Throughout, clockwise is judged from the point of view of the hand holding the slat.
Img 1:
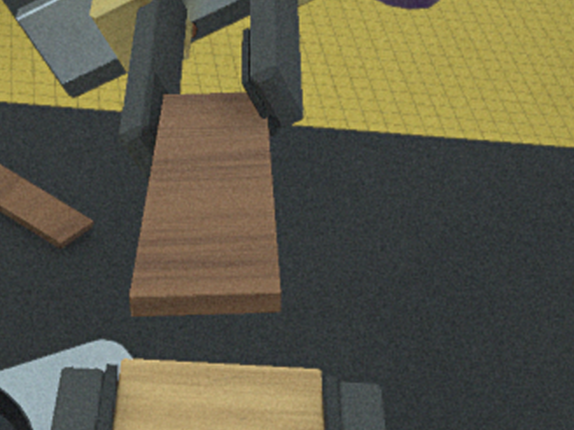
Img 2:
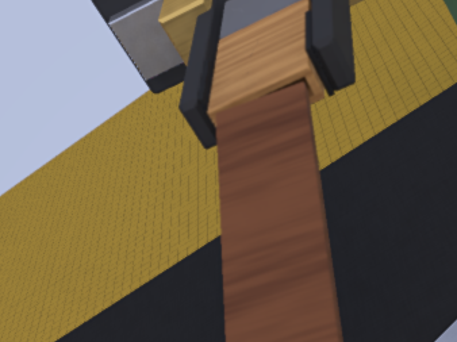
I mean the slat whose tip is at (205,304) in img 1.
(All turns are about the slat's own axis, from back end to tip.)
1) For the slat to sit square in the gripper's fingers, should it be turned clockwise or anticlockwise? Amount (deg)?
Clockwise, 24°
